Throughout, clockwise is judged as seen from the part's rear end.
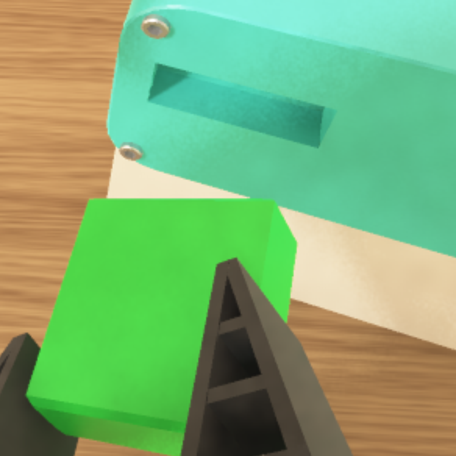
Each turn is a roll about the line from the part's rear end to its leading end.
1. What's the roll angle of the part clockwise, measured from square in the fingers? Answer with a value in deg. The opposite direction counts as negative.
13.6
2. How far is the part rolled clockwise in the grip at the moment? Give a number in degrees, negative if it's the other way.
13.6
